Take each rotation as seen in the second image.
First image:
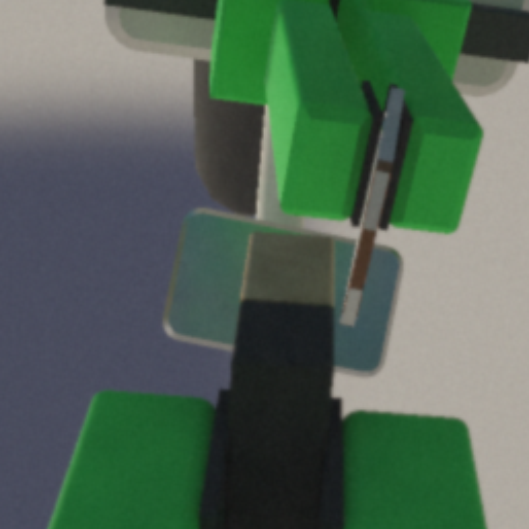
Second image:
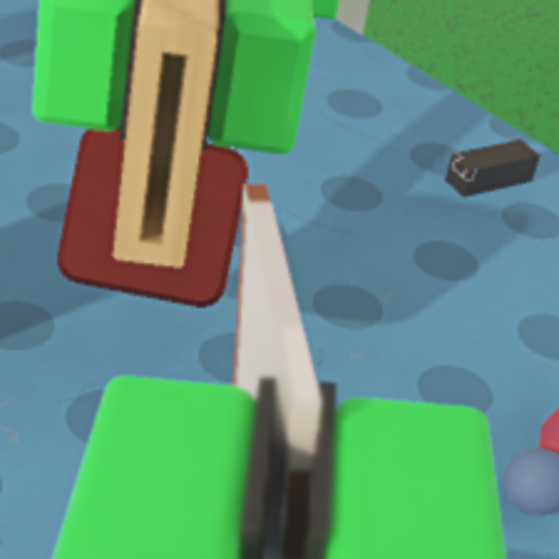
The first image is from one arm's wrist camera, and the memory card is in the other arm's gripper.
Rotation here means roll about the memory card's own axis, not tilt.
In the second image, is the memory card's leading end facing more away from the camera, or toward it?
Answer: Away

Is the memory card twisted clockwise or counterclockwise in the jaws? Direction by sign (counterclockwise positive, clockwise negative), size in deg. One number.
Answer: 0

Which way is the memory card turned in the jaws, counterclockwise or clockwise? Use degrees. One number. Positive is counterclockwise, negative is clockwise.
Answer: 0
